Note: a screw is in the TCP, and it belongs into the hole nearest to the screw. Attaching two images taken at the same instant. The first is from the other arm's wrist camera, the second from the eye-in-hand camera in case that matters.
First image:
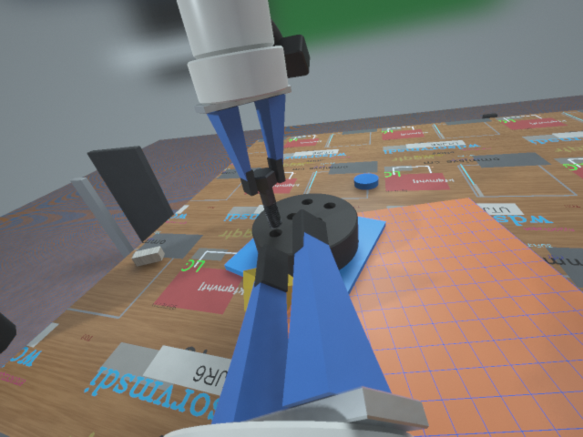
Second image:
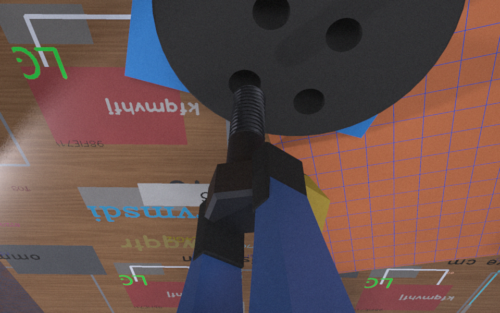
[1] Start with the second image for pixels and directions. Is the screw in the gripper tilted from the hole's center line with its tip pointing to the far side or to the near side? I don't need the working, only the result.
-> Near side

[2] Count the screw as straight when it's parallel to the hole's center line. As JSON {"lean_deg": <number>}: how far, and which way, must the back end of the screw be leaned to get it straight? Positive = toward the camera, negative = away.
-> {"lean_deg": 1.8}

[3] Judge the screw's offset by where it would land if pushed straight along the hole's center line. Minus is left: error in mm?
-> 2 mm

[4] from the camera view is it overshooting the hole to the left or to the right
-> to the right
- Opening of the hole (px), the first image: (275,233)
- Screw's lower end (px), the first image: (275,224)
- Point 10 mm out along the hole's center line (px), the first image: (274,226)
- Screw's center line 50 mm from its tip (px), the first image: (265,188)
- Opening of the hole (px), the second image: (244,84)
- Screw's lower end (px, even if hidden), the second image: (249,97)
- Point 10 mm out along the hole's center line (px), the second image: (244,95)
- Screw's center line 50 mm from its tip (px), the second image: (244,175)
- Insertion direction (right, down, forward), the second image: [0.01, -0.70, 0.72]
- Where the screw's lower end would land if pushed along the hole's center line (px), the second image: (249,83)
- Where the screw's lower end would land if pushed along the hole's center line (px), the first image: (277,232)
